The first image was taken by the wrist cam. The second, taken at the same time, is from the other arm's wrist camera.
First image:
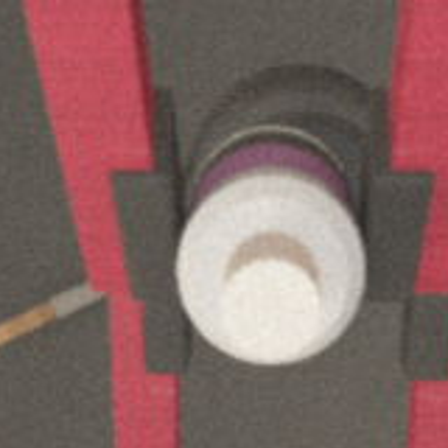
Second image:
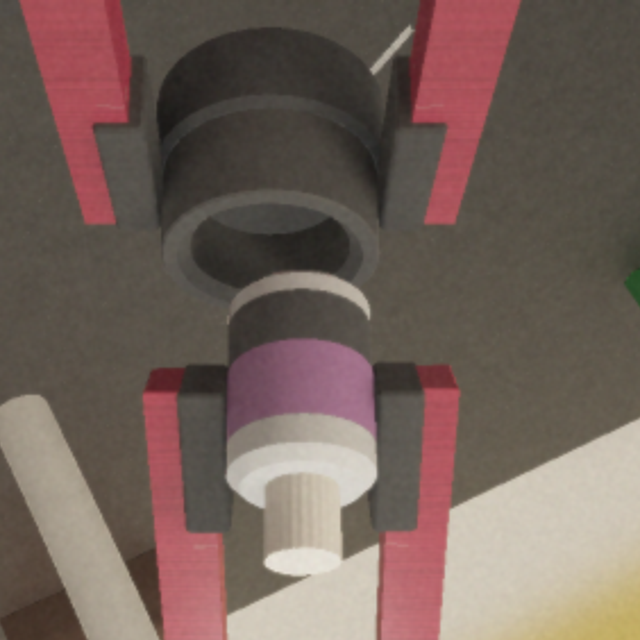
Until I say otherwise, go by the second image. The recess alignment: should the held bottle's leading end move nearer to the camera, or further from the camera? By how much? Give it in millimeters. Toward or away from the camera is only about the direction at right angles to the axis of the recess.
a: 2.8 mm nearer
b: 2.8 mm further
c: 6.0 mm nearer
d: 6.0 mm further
a
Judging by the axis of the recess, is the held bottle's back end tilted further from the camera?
No
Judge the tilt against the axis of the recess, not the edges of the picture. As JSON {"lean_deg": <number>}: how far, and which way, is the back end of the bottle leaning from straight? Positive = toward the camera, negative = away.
{"lean_deg": 4}
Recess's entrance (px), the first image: (303, 221)
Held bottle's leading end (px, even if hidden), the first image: (272, 208)
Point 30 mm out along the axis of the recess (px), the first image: (308, 264)
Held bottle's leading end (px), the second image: (298, 305)
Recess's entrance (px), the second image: (270, 260)
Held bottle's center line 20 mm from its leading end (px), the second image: (300, 412)
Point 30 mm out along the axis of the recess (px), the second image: (270, 428)
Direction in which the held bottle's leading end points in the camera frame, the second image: [0.00, -0.93, 0.36]
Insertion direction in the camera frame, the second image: [0.00, -0.96, 0.29]
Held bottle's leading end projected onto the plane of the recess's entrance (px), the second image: (298, 269)
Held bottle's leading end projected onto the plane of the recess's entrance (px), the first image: (272, 200)
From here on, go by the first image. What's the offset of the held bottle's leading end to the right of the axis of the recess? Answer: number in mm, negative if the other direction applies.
-4.7
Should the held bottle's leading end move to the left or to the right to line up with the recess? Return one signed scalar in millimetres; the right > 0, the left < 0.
4.7
